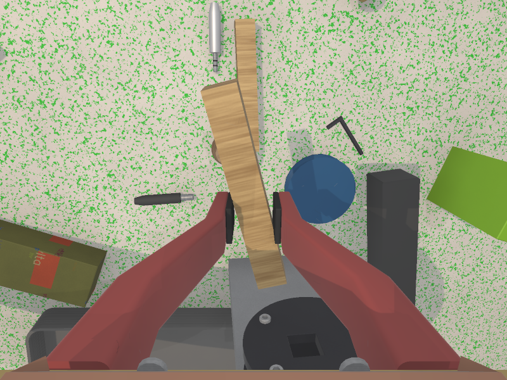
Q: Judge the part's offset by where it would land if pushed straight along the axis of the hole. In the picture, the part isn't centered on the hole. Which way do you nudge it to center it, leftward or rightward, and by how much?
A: Rightward, 17.9 mm
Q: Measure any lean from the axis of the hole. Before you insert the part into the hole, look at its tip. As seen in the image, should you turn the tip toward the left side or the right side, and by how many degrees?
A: The left side, 12 degrees
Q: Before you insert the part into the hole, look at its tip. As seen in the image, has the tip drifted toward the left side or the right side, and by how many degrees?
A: The right side, 12 degrees
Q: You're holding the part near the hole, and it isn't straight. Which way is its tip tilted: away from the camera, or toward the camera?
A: away
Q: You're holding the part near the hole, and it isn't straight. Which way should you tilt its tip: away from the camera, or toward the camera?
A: toward
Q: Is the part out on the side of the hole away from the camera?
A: Yes
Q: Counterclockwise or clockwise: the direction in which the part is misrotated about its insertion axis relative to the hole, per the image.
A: clockwise
